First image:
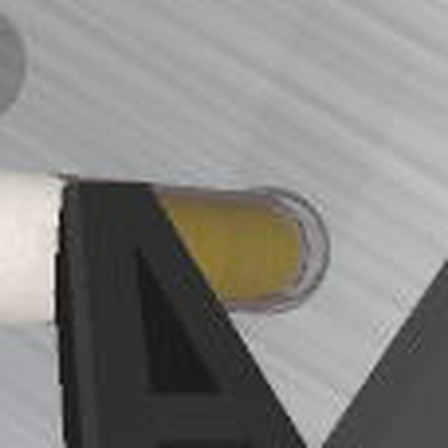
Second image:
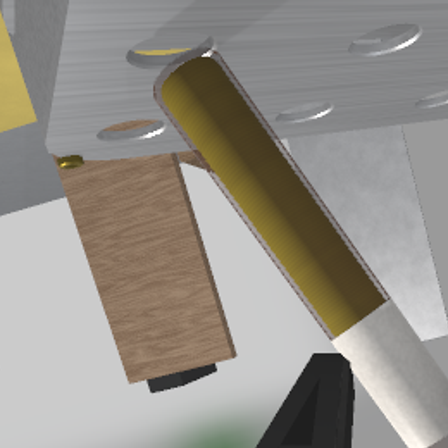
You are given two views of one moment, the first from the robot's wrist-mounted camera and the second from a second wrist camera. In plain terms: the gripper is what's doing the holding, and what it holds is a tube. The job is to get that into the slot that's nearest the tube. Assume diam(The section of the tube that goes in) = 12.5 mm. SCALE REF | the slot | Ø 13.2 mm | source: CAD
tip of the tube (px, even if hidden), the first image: (255, 252)
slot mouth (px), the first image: (264, 250)
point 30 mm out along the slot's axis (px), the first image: (254, 254)
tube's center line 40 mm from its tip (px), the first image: (71, 248)
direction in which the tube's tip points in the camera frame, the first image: [0.58, -0.03, 0.82]
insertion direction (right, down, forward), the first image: [0.24, -0.05, 0.97]
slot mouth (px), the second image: (172, 51)
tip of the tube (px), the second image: (183, 72)
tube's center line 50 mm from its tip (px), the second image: (370, 332)
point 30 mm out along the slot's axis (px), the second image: (229, 243)
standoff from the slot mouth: 3.3 mm
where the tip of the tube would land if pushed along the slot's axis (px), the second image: (177, 50)
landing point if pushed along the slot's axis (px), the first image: (256, 251)

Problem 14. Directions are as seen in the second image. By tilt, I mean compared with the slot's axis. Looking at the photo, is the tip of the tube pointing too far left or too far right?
It's pointing too far left.

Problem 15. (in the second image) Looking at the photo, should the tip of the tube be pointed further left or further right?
It should be pointed further right.

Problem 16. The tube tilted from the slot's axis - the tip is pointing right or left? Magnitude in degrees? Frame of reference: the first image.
right, 21 degrees

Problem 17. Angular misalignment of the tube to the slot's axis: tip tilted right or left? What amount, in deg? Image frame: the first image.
right, 21 degrees
